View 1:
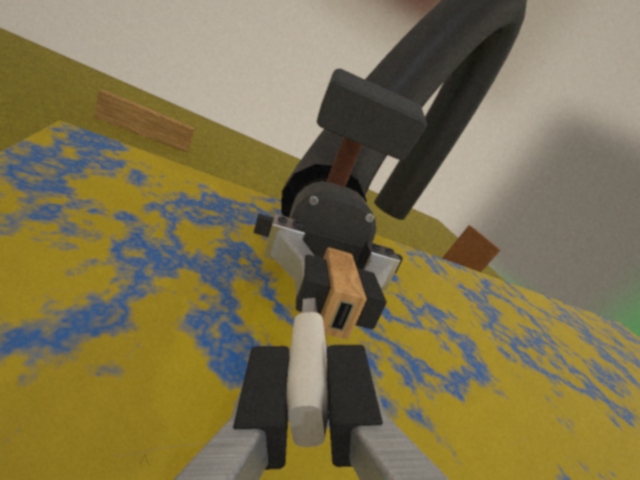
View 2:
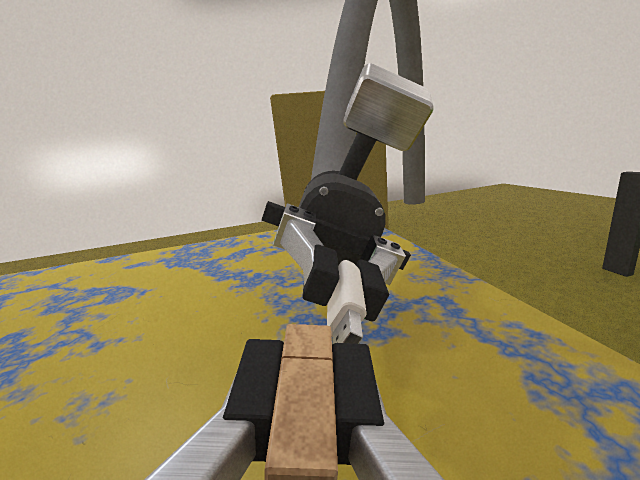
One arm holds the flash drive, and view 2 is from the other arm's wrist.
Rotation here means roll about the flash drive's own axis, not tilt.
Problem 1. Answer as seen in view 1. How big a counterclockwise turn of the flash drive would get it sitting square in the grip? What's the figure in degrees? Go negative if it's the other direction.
-6.2
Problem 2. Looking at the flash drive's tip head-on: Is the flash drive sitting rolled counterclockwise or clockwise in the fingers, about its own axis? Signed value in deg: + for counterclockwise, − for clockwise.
-6.2
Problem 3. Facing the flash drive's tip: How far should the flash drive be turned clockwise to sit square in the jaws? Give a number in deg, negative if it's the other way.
-6.2
